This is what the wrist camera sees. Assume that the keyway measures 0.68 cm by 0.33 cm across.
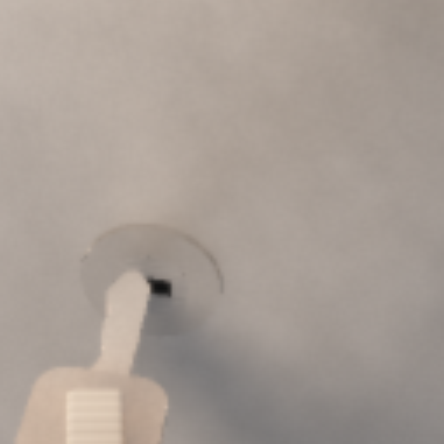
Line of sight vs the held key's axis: 43 deg
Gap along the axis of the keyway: 3.4 mm
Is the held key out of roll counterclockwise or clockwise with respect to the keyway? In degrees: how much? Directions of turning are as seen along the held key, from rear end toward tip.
Hard to tell from this view: somewhere between 17 deg clockwise and 11 deg counterclockwise. I'd look again from closer, or from another side.
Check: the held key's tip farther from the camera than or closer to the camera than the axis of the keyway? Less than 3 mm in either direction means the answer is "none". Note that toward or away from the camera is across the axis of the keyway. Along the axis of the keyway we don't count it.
Closer
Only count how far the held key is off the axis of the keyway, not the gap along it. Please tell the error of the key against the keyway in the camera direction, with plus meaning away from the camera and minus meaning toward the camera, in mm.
-3.9 mm
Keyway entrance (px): (149, 285)
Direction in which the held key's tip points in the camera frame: [0.20, -0.74, 0.64]
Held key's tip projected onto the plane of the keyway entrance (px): (137, 263)
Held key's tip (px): (133, 277)
